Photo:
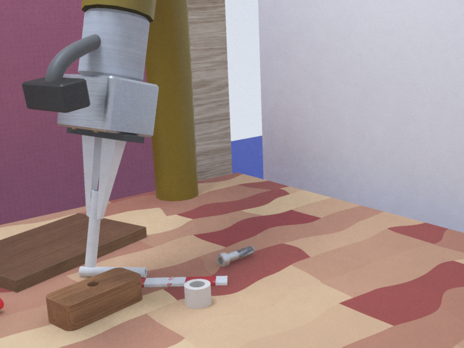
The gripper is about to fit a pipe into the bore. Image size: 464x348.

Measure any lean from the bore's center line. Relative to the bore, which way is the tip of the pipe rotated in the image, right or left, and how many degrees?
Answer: Left, 10 degrees
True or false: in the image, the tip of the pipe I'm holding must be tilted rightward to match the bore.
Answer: True
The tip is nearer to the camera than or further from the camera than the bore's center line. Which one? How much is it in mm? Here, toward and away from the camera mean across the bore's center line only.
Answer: Hard to tell from this view: somewhere between 2 mm further and 13 mm further. A closer look or another angle would help.
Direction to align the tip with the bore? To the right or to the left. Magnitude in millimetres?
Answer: Right, 1 mm
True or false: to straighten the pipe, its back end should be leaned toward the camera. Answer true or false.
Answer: true
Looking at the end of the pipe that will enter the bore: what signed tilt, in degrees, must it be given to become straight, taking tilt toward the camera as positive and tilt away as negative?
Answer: -5°
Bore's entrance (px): (93, 284)
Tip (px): (90, 266)
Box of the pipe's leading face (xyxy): [84, 264, 96, 267]
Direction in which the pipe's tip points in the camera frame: [-0.12, 0.99, 0.12]
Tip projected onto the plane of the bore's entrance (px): (92, 282)
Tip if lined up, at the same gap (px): (91, 267)
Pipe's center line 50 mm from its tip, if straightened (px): (85, 216)
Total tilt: 11°
